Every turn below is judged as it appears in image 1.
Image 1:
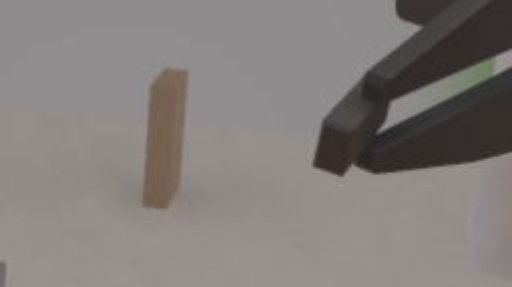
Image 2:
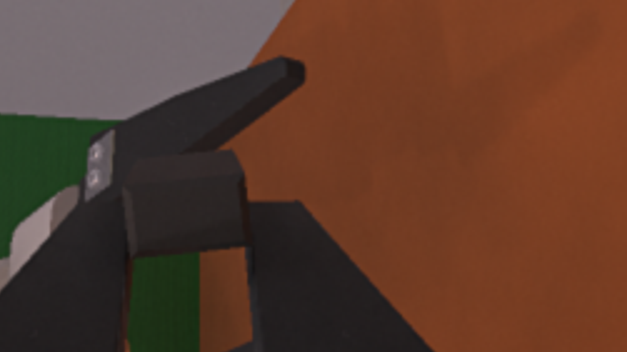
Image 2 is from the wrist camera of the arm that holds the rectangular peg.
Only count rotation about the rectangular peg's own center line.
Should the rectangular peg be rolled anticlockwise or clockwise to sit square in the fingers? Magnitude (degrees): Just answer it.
Anticlockwise, 6°
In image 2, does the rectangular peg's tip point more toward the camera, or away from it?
Away
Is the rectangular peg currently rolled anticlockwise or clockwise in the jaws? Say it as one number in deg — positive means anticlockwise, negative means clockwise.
-6
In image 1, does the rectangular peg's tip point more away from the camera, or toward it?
Toward
